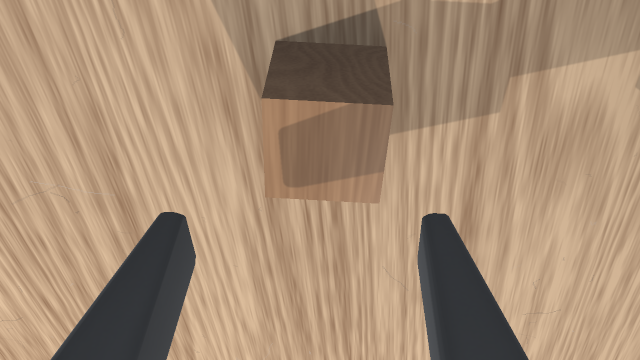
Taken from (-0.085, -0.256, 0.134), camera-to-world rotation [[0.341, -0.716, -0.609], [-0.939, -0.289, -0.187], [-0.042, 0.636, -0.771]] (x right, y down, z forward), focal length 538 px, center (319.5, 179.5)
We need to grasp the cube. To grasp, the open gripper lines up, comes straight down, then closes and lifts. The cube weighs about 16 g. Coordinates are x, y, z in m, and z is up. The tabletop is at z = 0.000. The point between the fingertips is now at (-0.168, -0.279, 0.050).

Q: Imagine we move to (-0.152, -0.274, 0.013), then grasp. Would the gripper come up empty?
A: No

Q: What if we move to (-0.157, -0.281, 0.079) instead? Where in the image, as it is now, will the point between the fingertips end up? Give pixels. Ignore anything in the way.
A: (325, 321)

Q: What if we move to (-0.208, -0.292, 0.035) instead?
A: (307, 302)
